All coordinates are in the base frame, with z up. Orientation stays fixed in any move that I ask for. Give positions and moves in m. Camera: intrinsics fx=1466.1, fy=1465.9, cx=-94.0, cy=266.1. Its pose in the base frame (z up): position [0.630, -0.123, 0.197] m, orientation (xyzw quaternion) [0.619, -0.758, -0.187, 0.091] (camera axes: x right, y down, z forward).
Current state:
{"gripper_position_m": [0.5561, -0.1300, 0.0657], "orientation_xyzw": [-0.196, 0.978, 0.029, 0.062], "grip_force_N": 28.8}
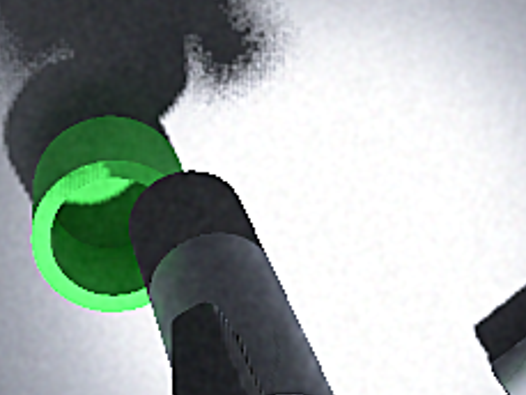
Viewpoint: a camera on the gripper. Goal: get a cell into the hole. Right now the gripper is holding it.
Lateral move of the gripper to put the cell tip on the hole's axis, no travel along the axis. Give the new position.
[0.5526, -0.1207, 0.0657]

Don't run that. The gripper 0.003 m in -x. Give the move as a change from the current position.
[-0.0030, 0.0000, 0.0000]
